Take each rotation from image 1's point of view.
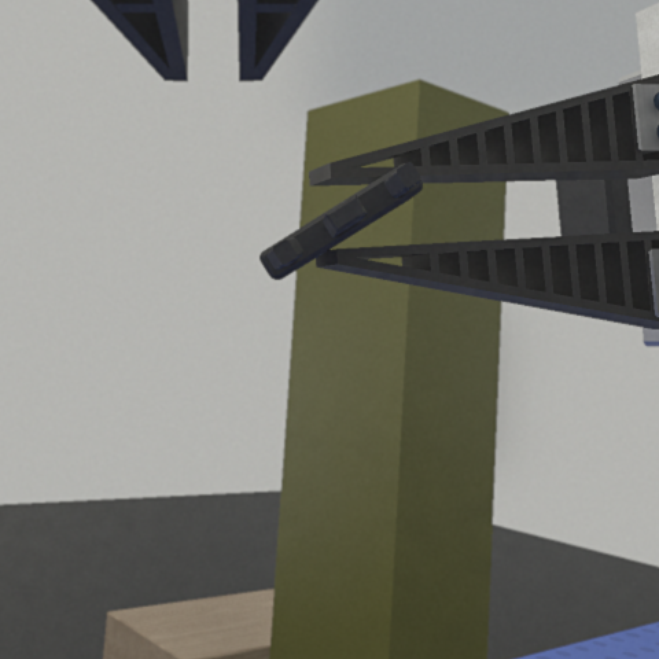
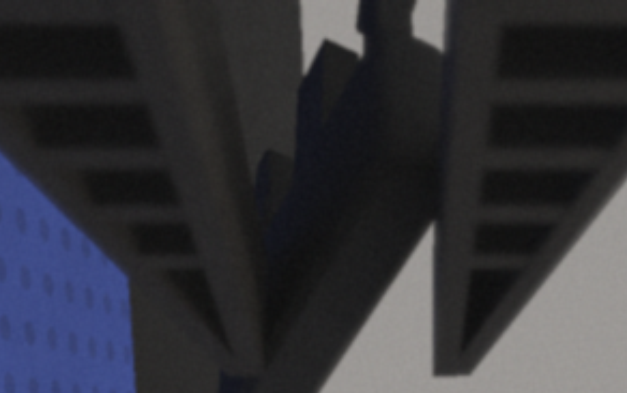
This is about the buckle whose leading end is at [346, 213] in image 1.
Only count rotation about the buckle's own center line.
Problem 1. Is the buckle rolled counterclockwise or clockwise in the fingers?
counterclockwise
